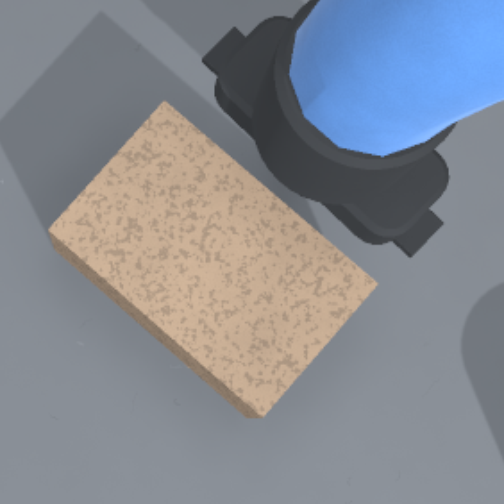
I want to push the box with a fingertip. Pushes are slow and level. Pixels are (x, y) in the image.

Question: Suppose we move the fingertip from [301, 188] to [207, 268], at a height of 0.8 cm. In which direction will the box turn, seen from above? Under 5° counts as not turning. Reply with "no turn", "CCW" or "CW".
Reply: no turn
